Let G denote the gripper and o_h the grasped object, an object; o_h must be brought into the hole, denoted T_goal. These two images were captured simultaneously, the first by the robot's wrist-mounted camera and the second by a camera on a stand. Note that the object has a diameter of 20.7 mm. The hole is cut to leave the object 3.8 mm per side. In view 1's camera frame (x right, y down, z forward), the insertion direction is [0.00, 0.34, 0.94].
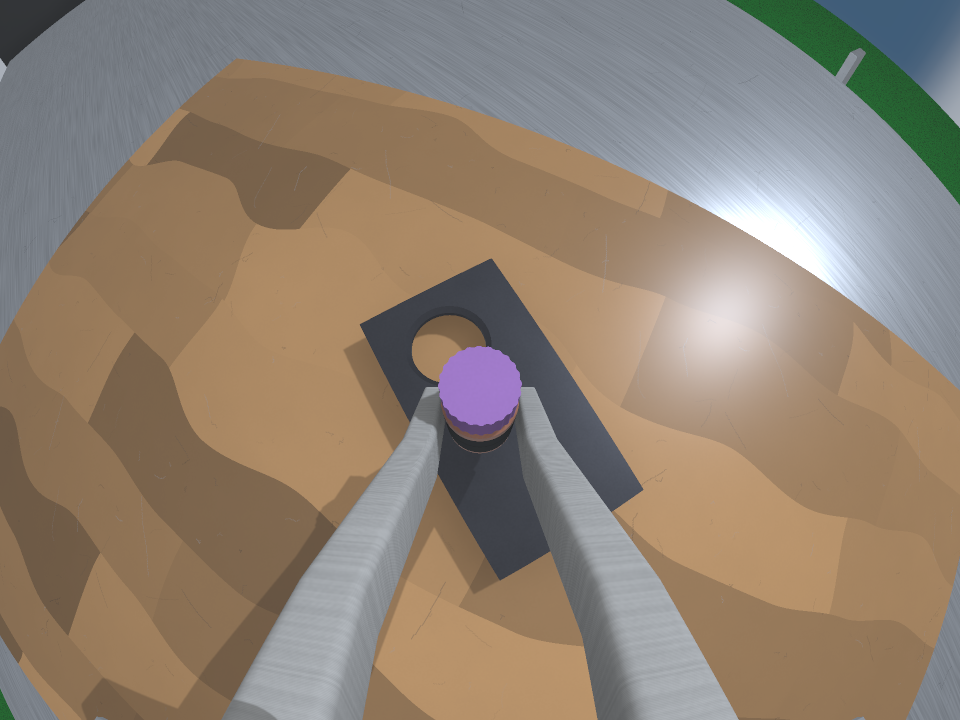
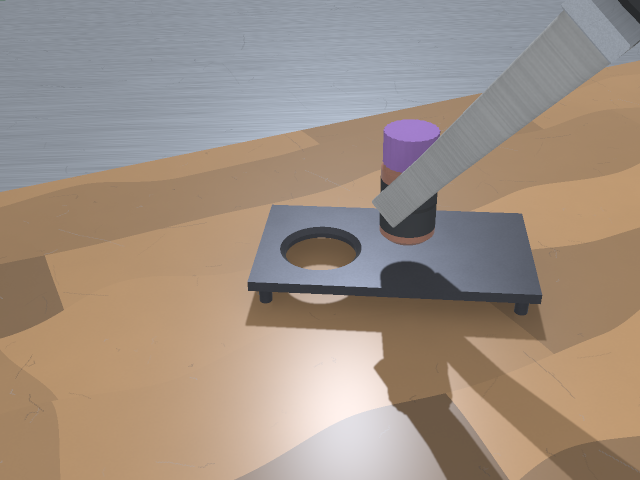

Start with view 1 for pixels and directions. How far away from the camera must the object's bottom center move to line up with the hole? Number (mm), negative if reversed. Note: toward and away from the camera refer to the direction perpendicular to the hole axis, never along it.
32.9
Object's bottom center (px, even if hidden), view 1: (479, 422)
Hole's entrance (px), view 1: (448, 344)
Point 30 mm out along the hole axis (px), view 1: (441, 308)
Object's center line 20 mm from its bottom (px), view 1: (479, 407)
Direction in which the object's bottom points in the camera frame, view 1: [0.00, 0.34, 0.94]
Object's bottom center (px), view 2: (406, 233)
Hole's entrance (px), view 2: (320, 247)
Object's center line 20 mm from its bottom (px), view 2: (409, 186)
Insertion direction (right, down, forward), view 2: [0.02, 0.85, 0.52]
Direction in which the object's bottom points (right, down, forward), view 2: [0.02, 0.85, 0.52]
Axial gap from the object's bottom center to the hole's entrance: 11.1 mm
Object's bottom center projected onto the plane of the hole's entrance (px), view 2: (405, 258)
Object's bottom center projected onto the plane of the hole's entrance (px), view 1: (479, 429)
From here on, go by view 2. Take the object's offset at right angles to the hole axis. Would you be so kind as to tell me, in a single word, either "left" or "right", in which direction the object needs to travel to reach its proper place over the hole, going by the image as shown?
left
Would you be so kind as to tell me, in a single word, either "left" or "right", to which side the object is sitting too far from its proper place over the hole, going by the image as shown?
right
